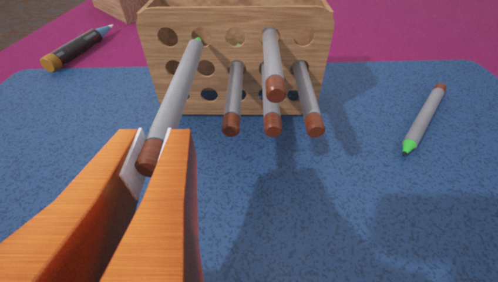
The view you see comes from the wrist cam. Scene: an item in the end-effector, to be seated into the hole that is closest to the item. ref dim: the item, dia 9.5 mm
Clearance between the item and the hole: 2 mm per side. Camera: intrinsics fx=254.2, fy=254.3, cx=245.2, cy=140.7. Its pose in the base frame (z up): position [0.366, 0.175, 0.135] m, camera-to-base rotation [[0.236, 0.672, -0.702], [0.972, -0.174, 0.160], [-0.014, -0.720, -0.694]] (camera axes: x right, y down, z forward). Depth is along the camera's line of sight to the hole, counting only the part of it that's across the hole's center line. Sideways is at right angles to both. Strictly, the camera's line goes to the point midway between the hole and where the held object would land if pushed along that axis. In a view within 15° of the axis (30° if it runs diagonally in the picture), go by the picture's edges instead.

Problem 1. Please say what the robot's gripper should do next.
It's lined up and straight, so guide it straight in.

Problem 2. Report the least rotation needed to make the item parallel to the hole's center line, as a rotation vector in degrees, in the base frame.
[0, 0, 0]

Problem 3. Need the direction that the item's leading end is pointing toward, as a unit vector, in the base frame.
[-0.97, 0.26, 0.00]

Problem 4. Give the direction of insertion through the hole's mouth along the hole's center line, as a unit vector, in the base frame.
[-0.97, 0.26, 0.00]

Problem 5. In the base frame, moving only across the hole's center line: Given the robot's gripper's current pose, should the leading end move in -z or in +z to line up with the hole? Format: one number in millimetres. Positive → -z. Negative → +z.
1

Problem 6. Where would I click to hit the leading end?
[199, 37]

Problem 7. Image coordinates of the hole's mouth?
[201, 37]

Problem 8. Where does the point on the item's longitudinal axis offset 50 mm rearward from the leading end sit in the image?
[184, 76]

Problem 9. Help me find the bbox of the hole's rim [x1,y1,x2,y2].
[191, 27, 211, 47]

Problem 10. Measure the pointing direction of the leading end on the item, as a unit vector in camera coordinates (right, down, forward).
[0.02, -0.69, 0.72]

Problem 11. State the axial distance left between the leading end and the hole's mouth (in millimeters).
2 mm

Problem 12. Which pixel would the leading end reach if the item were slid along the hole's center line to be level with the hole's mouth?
[200, 35]

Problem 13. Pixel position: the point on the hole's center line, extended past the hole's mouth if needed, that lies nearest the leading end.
[201, 38]

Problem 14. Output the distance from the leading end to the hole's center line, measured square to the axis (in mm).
1 mm
